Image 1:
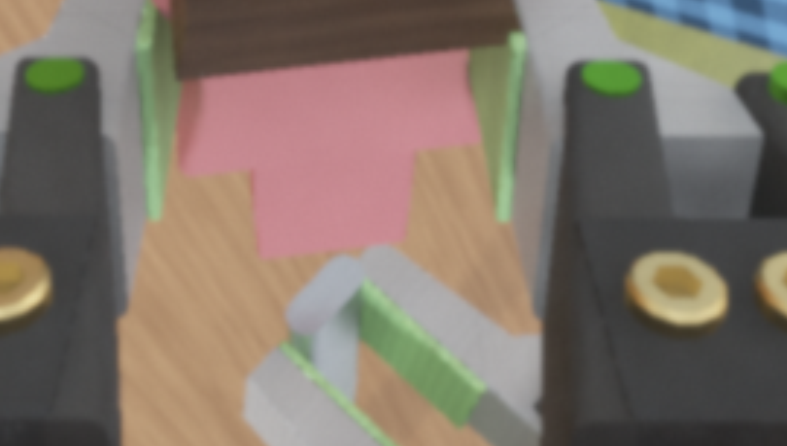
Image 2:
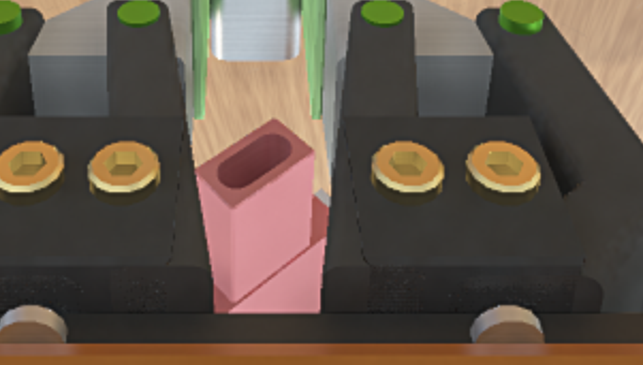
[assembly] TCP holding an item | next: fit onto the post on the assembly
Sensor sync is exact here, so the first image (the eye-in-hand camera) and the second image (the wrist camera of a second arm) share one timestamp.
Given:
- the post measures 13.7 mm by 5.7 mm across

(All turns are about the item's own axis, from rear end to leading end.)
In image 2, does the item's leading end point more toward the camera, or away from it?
Toward
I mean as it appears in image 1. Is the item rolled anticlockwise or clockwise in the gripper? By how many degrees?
Anticlockwise, 8°
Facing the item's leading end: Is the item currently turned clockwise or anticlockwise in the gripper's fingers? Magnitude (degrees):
Clockwise, 8°
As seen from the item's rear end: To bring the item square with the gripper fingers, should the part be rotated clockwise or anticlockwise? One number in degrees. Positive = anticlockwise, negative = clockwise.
-8
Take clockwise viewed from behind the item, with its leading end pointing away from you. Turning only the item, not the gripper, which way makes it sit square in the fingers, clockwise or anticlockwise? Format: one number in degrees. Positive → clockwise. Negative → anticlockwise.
8
